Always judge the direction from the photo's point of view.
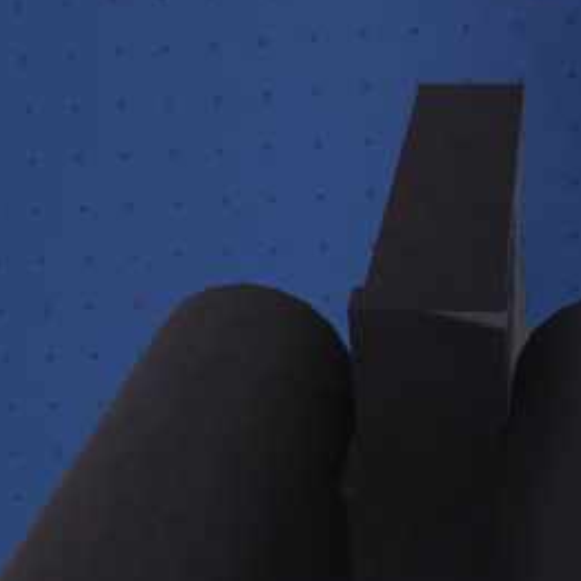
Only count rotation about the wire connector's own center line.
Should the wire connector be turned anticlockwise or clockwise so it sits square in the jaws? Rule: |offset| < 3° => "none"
none
